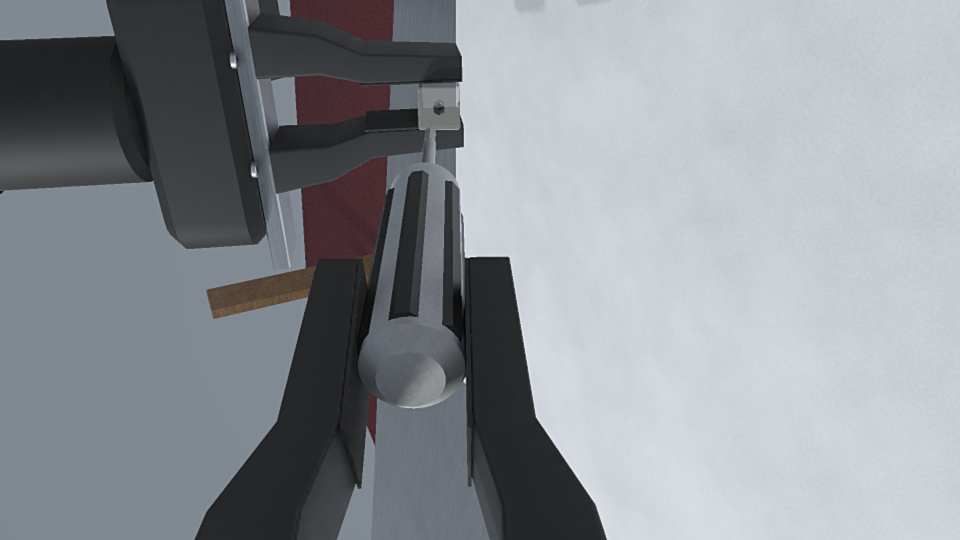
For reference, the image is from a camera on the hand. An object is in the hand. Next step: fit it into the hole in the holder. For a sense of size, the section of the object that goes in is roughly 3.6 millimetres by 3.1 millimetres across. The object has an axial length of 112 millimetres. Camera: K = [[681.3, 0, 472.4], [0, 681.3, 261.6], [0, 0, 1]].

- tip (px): (430, 132)
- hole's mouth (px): (439, 109)
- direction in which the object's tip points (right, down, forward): [-0.03, -0.50, 0.86]
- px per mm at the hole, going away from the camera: 3.2
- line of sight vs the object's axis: 19 deg
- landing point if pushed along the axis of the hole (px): (431, 120)
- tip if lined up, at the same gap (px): (438, 120)
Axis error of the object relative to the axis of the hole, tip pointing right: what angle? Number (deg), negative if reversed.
0
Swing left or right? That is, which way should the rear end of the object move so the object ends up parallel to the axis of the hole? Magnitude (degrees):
0 deg
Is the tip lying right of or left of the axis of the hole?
left
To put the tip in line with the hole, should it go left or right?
right
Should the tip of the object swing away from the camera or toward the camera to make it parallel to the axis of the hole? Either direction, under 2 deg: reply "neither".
neither
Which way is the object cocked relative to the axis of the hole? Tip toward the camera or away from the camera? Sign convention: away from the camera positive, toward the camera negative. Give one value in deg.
-1
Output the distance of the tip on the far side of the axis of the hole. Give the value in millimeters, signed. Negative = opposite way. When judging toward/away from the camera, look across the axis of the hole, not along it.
+4
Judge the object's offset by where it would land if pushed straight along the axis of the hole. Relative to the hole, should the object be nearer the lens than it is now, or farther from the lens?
Nearer
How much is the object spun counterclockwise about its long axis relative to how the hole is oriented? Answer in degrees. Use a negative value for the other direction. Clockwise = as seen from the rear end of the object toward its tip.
0
